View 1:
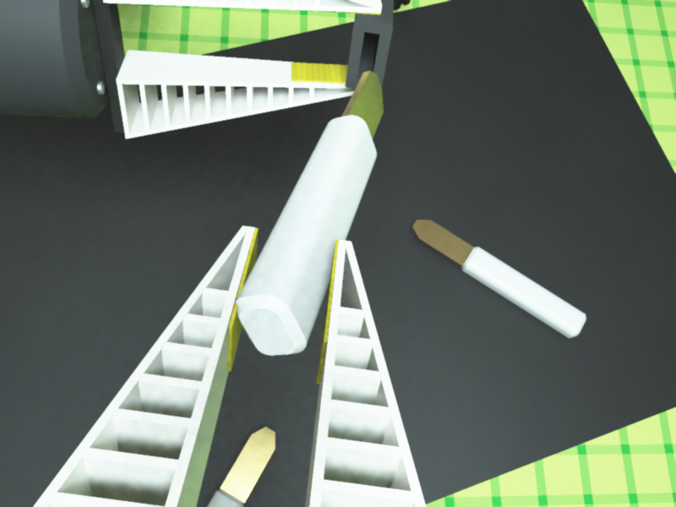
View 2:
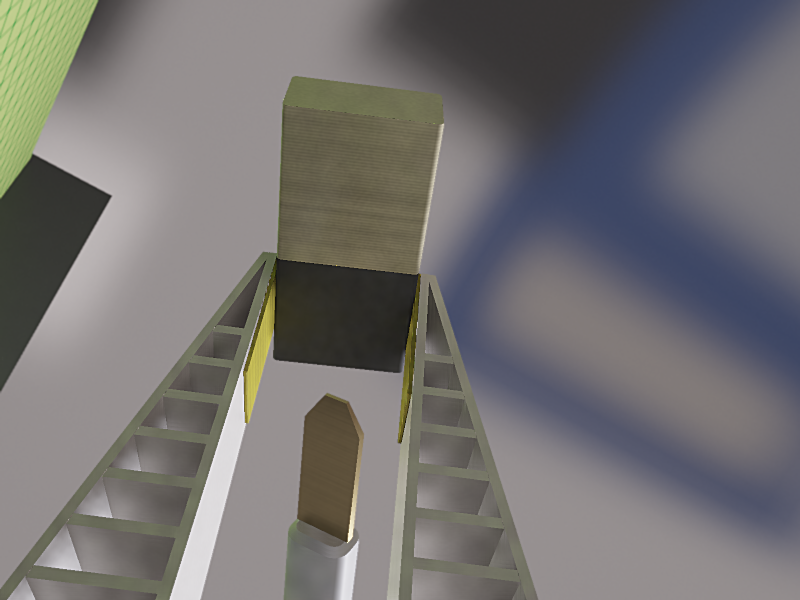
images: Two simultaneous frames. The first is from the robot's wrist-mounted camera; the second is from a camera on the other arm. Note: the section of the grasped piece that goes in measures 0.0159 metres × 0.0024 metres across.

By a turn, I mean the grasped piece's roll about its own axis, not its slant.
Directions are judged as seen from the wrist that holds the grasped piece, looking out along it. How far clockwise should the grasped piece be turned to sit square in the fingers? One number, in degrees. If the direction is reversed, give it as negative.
27

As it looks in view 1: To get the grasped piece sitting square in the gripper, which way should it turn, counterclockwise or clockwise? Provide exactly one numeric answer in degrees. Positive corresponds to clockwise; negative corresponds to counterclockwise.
27

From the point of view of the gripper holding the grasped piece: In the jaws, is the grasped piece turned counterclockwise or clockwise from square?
Counterclockwise
